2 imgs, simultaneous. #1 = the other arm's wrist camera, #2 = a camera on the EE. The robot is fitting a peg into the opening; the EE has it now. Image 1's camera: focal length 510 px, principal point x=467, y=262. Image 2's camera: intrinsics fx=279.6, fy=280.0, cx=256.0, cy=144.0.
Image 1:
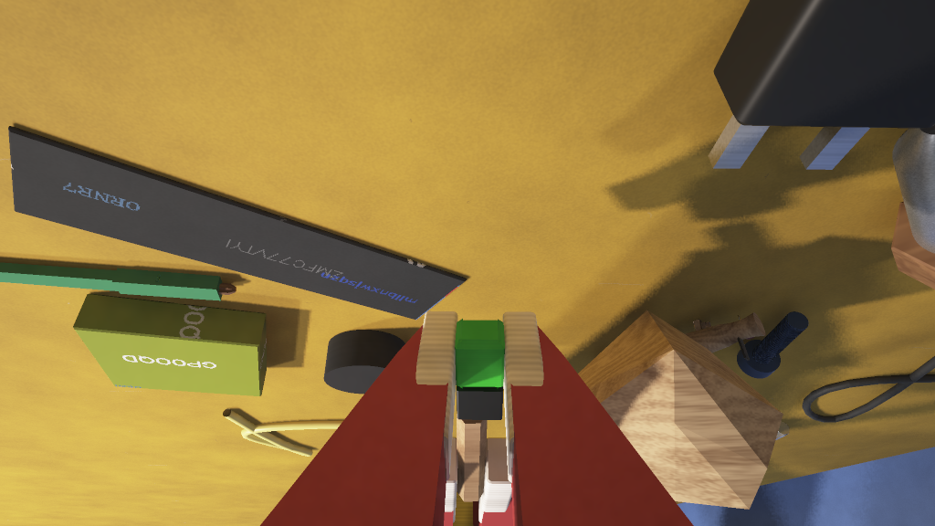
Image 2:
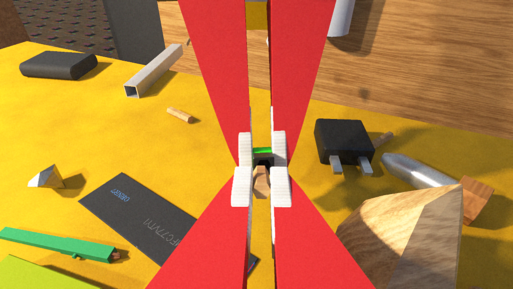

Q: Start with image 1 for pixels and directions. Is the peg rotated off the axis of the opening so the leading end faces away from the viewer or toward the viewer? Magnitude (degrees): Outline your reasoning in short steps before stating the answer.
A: Leading end at x=472, y=413
20 mm back along its center line: x=471, y=468
If it were straight, that would be at x=472, y=464
The difference has a component of 4.0 px toward the viewer
At about 3.13 px/mm, that's 4.0 / 3.13 = 1.3 mm
Its rear end leans asin(1.3 / 20) = 4° that way, so its leading end points away from the viewer
Answer: away, 4°
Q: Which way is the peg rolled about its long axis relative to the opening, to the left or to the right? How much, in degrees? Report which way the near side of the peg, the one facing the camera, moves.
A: right, 4°
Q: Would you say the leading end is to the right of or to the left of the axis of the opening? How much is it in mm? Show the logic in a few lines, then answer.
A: Leading end at x=472, y=413, opening at x=479, y=405
Gap along the axis ≈ 4.5 mm
Pushed straight in, it lands at x=472, y=400
Its miss has a component of 7.7 px to the left
Scale that way ≈ 4.01 px/mm
Offset = 7.7 / 4.01 = 1.9 mm
Answer: left, 1.9 mm
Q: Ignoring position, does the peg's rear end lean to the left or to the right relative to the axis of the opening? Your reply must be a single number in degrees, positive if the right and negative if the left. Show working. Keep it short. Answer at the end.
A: Leading end at x=472, y=413
20 mm back along its center line: x=471, y=468
If it were straight, that would be at x=472, y=464
The difference has a component of 1.4 px to the left
At about 3.64 px/mm, that's 1.4 / 3.64 = 0.4 mm
Its rear end leans asin(0.4 / 20) = 1° that way, so its leading end points to the right
Answer: -1
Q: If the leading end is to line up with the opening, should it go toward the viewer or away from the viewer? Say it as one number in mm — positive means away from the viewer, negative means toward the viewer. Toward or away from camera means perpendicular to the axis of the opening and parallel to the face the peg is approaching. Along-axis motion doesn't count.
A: -1.5
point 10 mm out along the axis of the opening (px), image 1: x=479, y=433
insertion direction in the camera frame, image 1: [-0.01, -0.85, -0.52]
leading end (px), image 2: x=260, y=172
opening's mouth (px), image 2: x=263, y=166
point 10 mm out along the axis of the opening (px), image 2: x=264, y=172
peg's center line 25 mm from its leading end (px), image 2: x=261, y=187
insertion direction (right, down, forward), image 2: [-0.02, -0.22, 0.97]
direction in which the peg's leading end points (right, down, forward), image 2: [0.00, -0.16, 0.99]
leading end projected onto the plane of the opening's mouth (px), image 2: x=260, y=169
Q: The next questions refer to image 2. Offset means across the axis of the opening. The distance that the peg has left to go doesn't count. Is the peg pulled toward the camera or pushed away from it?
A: pushed
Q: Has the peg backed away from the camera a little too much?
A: Yes
